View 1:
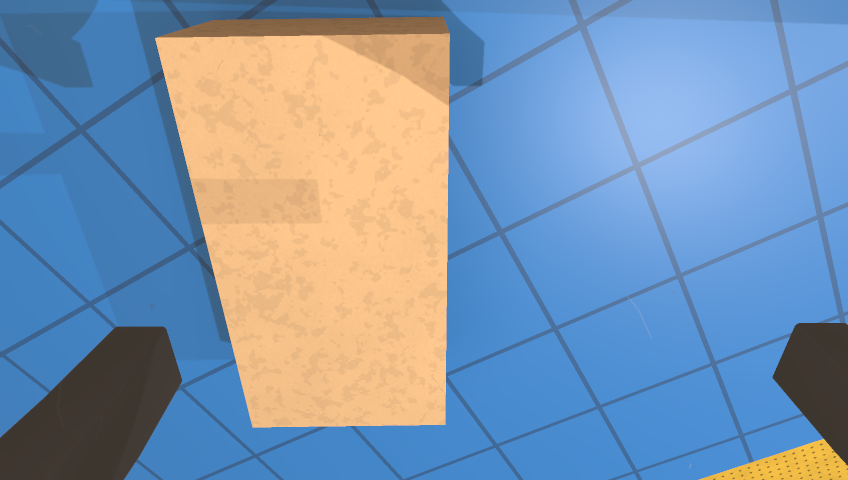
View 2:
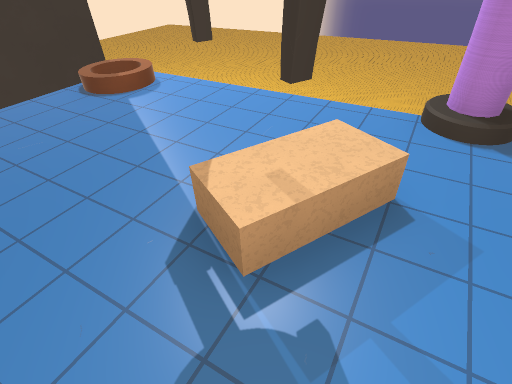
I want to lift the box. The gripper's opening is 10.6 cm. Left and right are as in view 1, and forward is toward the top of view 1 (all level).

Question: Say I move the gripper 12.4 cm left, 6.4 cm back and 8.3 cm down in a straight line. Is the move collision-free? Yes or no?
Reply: No
